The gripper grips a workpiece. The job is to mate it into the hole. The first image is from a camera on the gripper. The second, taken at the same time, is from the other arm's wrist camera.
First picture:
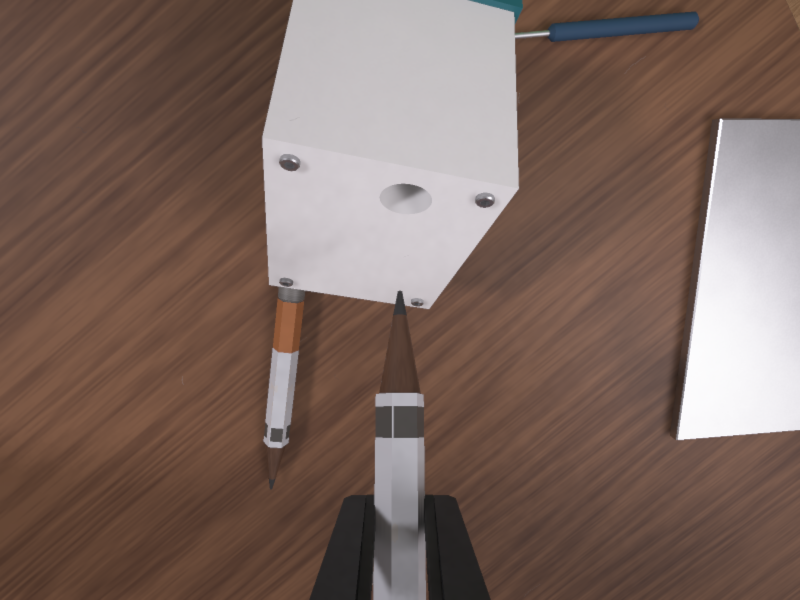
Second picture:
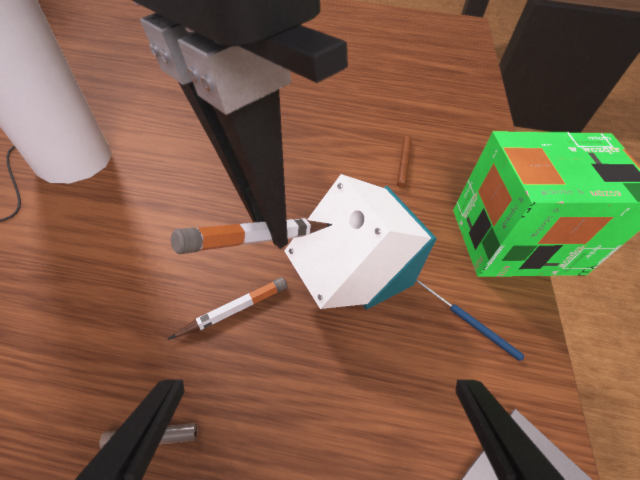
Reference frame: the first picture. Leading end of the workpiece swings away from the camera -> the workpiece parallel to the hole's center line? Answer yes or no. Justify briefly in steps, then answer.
If it were straight, the workpiece would be seen about 66° from end-on
It's seen about 75° from end-on
Its tail end leans 75 - 66 = 9° away from the camera, so its leading end points toward the camera
So: Yes
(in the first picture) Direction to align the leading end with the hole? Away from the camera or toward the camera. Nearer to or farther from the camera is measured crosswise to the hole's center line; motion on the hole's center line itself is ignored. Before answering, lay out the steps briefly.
The first picture: leading end at (399, 291), hole at (405, 199)
The second picture: leading end at (331, 224), hole at (356, 219)
Let g be the gap along the axis, d the offset away from the first picture's camera, and s the offset to the right in the first picture
s ≈ 0.3 mm
In the first picture it looks 19.9 mm out along the axis: 0.82 g + 0.57 d = 19.9
In the second picture it looks 5.5 mm across the axis (down is positive): 0.92 d + 0.4 s = 5.5
Solving: g = 20.2 mm, d = 5.8 mm
So: Toward
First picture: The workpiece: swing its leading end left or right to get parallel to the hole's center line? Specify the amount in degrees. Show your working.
Leading end at (399, 291)
50 mm back along its center line: (399, 536)
If it were straight, that would be at (380, 540)
The difference has a component of 19.8 px right
At about 5.28 px/mm, that's 19.8 / 5.28 = 3.8 mm
Its tail end leans asin(3.8 / 50) = 4° that way, so its leading end points left
So: 4 deg right
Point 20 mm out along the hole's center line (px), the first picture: (399, 279)
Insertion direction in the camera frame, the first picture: [0.07, -0.92, 0.40]
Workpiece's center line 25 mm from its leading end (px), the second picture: (300, 228)
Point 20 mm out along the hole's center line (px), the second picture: (336, 215)
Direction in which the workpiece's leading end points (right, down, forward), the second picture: [0.69, -0.10, 0.72]
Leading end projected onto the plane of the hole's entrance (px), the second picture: (352, 227)
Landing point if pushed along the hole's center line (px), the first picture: (405, 213)
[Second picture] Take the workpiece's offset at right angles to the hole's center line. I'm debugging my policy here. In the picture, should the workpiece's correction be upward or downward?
Upward
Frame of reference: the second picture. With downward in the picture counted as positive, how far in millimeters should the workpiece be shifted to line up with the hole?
-5.4 mm
